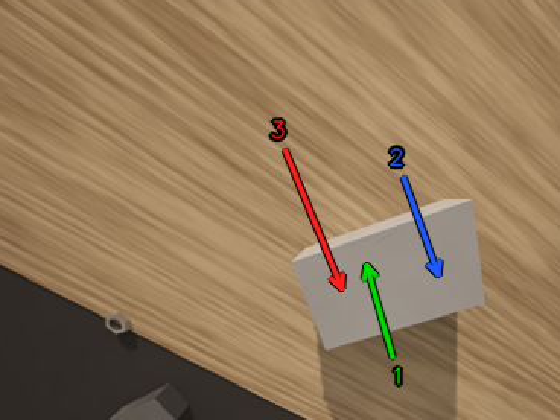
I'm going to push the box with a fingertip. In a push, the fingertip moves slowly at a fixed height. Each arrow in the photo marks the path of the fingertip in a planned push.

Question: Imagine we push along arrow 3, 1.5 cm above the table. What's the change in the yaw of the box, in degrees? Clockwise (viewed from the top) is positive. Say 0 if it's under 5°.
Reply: -26
